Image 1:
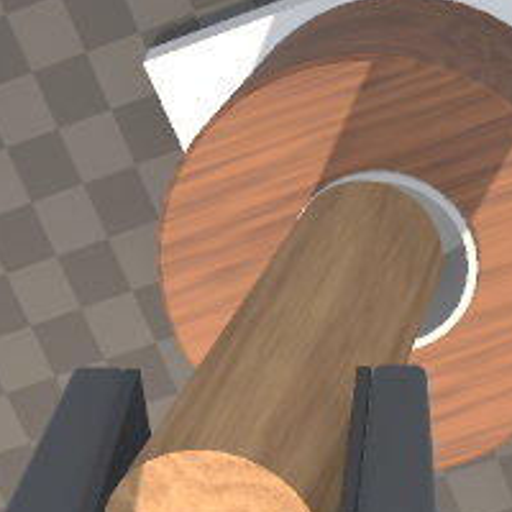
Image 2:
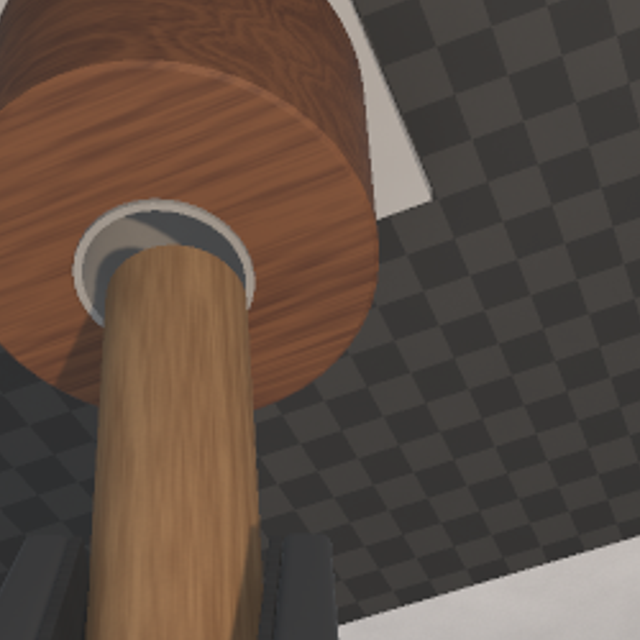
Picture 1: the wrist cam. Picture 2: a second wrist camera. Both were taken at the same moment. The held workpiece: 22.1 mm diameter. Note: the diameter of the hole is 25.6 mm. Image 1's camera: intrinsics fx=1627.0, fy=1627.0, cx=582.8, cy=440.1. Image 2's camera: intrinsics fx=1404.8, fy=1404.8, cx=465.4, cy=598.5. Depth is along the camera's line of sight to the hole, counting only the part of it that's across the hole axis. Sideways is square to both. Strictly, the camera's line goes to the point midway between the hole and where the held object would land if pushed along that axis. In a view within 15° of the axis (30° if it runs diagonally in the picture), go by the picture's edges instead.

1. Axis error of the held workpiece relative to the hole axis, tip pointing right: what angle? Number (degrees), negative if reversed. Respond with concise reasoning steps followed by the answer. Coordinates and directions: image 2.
Tip at (177, 304)
50 mm back along its center line: (177, 522)
If it were straight, that would be at (162, 526)
The difference has a component of 14.5 px right
At about 7.55 px/mm, that's 14.5 / 7.55 = 1.9 mm
Its back end leans asin(1.9 / 50) = 2° that way, so its tip points left
So: -2

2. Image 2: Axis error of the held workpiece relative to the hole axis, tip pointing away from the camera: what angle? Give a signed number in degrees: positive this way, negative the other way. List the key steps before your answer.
If it were straight, the held workpiece would be seen about 36° from end-on
It's seen about 35° from end-on
Its back end leans 36 - 35 = 1° towards the camera, so its tip points away from the camera
So: 1

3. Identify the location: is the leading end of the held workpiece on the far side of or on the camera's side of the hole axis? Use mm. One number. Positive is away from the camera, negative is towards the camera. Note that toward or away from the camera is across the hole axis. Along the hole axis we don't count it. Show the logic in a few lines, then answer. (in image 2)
Image 2: tip at (177, 304), hole at (164, 280)
Image 1: tip at (367, 253), hole at (382, 264)
Let g be the gap along the axis, d the offset away from image 2's camera, and s the offset to the right in image 2
s ≈ 2.2 mm
In image 2 it looks 3.5 mm out along the axis: 0.58 g + 0.82 d - 0.01 s = 3.5
In image 1 it looks -0.8 mm out along the axis: 0.35 g - 0.92 d + 0.18 s = -0.8
Solving: g = 2.8 mm, d = 2.3 mm
So: 2.3
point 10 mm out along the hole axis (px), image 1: (374, 287)
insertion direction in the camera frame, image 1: [0.01, -0.42, 0.91]
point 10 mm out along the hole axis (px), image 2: (161, 318)
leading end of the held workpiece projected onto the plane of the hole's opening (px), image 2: (177, 294)
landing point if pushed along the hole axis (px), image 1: (370, 247)

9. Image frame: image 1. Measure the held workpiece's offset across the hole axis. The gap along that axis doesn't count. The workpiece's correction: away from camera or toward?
Away from the camera.

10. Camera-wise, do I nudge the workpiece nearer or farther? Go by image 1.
farther
